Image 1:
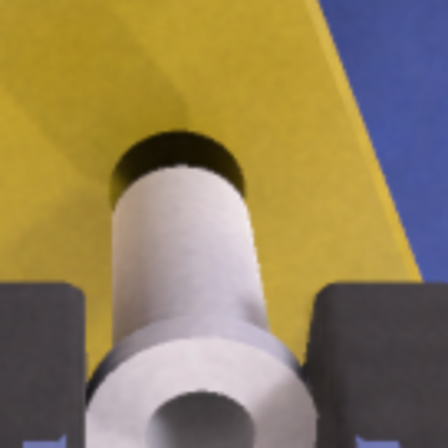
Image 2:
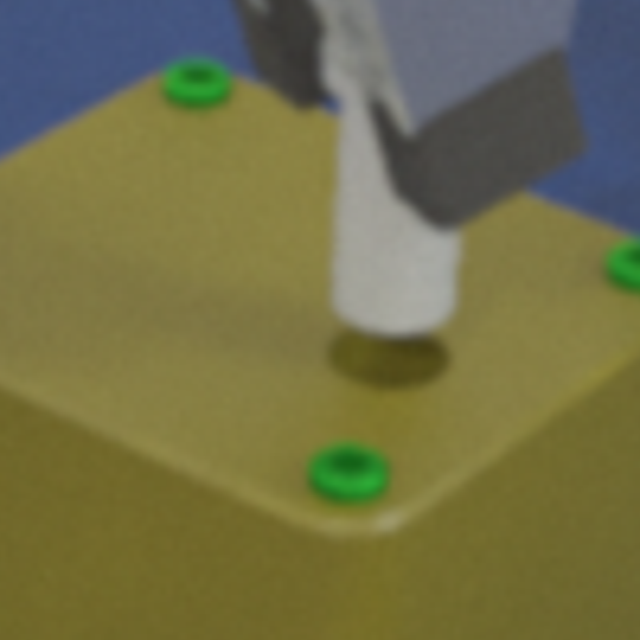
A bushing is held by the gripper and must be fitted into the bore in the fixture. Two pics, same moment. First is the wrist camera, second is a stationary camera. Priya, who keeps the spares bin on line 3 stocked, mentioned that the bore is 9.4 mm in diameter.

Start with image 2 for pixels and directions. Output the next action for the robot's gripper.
It's lined up and straight, so slide it straight in.
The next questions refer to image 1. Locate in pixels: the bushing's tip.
(180,227)
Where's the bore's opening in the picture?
(176,191)
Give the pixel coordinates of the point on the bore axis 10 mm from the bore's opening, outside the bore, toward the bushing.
(184,270)
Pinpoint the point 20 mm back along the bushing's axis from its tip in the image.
(199,424)
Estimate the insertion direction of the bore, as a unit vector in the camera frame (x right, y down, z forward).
[0.00, -0.40, 0.92]
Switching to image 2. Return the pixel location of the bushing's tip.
(392,300)
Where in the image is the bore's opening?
(389,356)
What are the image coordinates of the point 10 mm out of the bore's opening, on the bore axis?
(396,240)
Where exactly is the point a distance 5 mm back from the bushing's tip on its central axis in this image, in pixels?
(396,242)
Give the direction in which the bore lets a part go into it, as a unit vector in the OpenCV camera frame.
[-0.07, 0.88, 0.47]
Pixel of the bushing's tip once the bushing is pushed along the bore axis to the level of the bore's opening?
(389,356)
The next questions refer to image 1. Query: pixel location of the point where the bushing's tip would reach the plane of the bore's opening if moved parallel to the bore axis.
(176,191)
